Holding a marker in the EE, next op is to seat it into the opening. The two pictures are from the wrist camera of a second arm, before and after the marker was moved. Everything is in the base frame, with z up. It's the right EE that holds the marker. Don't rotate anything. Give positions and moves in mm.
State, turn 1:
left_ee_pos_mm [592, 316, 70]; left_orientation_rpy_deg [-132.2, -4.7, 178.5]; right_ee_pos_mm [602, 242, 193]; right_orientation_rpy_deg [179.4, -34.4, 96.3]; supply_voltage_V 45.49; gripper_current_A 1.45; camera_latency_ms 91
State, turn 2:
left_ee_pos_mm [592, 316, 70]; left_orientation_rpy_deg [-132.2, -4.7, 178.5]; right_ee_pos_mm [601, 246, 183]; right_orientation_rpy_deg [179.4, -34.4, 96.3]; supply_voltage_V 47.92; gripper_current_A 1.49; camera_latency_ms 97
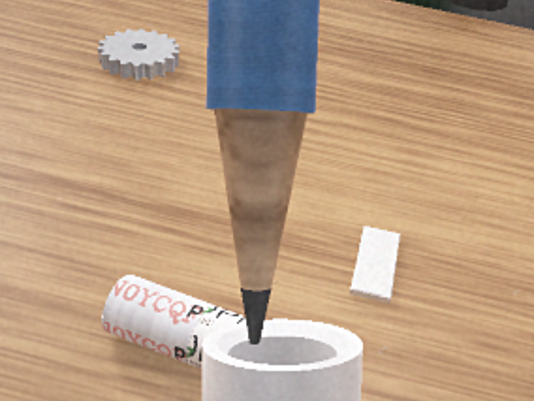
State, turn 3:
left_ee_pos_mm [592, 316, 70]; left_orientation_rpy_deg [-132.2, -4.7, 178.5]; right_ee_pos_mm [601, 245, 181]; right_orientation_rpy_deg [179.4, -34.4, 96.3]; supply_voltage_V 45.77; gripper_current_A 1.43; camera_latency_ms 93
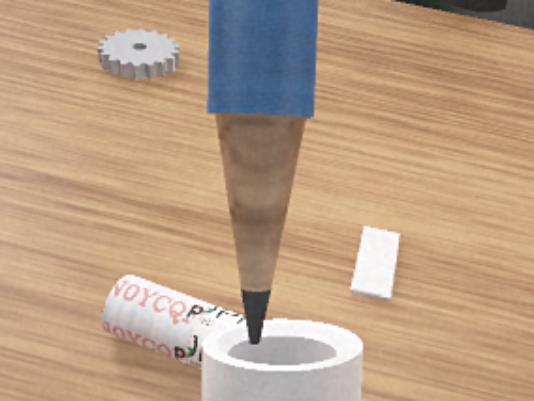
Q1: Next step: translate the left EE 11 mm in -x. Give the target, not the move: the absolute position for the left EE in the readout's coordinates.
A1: [581, 316, 70]

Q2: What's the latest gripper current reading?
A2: 1.43 A
